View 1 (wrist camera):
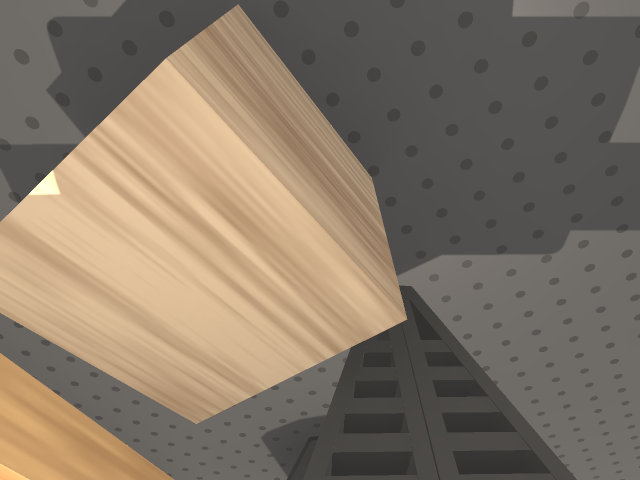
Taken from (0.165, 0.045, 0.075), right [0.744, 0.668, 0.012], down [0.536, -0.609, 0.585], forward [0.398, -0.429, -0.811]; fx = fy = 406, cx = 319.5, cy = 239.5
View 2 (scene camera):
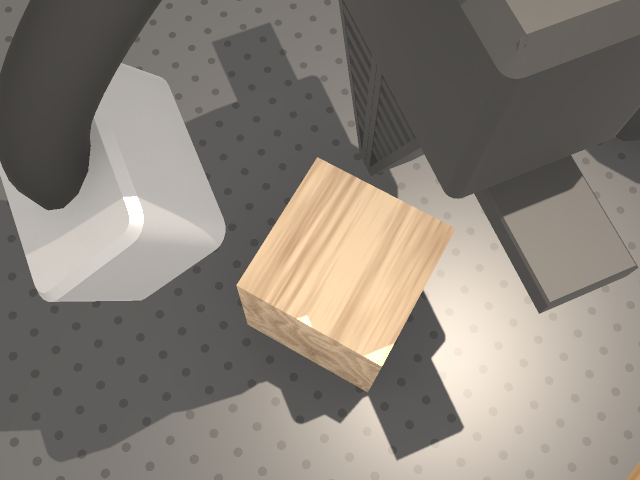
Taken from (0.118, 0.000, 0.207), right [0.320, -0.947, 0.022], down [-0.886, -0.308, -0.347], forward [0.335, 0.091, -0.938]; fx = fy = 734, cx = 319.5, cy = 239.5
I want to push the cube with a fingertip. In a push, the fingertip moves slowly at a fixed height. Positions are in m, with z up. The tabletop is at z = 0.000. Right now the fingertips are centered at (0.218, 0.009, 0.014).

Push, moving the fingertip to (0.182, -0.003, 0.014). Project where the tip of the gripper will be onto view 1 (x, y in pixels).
(217, 253)

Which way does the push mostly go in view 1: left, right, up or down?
left

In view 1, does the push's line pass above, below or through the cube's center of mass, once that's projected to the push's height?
Below it

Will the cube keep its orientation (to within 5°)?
No
